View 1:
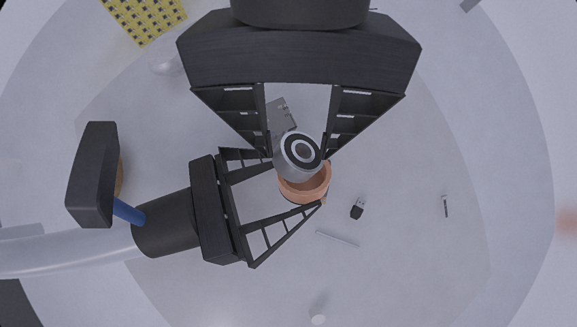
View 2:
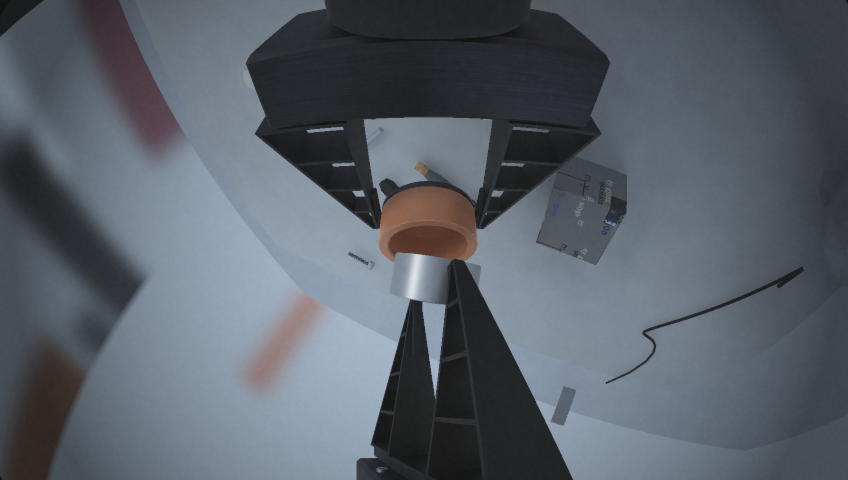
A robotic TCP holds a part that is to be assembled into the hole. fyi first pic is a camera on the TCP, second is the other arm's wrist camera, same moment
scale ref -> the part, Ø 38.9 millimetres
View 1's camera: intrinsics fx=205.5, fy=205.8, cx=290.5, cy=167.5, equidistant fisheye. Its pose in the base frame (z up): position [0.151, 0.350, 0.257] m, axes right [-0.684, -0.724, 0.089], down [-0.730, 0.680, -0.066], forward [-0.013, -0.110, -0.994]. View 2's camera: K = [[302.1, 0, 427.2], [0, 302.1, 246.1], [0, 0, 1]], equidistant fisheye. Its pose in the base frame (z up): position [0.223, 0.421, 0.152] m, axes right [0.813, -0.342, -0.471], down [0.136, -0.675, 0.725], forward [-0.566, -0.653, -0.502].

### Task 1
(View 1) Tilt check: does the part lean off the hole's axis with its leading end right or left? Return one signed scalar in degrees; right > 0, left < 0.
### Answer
-25

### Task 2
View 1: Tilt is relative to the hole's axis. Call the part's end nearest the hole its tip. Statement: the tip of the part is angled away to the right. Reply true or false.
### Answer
false

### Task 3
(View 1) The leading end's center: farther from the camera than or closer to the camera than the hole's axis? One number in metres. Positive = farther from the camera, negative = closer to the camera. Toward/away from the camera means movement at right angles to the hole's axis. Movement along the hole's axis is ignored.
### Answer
0.001
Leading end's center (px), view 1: (293, 162)
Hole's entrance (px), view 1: (304, 170)
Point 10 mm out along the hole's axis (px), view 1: (304, 164)
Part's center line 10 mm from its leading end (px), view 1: (298, 155)
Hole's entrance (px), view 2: (428, 248)
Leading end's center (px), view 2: (438, 260)
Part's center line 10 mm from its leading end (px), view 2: (435, 282)
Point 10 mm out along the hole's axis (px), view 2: (428, 266)
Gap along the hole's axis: 0.011 m
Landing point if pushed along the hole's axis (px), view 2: (438, 239)
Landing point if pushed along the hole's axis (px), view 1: (293, 168)

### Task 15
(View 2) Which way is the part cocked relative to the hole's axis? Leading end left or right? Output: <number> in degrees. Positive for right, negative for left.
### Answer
10

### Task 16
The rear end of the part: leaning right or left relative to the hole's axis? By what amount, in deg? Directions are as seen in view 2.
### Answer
10° left

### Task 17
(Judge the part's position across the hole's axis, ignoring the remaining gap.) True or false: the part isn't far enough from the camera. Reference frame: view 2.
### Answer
True

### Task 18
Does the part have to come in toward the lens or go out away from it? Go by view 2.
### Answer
out
